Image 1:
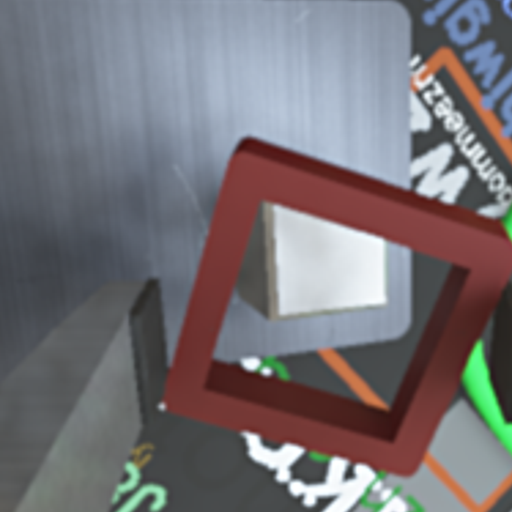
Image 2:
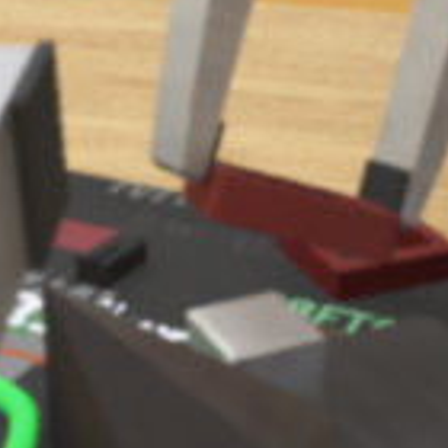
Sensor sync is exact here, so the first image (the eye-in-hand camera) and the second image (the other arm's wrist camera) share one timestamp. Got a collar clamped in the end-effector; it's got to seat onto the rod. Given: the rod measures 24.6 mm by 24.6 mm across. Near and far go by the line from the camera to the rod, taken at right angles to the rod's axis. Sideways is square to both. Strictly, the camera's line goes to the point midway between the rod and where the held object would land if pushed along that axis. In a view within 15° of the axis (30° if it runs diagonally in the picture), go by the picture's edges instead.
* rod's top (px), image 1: x=331, y=253
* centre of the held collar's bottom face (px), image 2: x=279, y=228
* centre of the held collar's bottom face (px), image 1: x=331, y=302
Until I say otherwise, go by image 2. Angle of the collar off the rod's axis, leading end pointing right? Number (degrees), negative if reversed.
-14
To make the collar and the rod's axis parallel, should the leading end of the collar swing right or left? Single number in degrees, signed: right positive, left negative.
14
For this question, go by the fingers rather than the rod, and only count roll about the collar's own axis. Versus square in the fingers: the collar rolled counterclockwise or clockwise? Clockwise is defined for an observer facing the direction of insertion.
clockwise
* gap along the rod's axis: 20.6 mm
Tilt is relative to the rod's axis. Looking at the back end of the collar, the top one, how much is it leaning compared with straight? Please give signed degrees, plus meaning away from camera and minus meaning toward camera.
+19°
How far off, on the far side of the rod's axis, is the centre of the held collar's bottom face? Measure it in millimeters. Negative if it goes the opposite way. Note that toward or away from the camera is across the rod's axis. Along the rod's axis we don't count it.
7.7
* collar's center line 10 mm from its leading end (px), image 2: x=290, y=187
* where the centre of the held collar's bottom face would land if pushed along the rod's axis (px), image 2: x=276, y=305
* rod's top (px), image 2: x=255, y=320
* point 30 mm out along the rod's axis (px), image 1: x=400, y=282
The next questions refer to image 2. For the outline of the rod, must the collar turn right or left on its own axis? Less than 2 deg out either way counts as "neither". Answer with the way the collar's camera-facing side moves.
right
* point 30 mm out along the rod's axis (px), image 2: x=258, y=204
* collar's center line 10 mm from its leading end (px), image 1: x=332, y=328
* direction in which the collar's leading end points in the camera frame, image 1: [0.00, -0.45, 0.89]
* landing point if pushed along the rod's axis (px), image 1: x=292, y=280
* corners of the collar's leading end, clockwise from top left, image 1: x=239, y=131, x=509, y=222, x=407, y=444, x=170, y=376
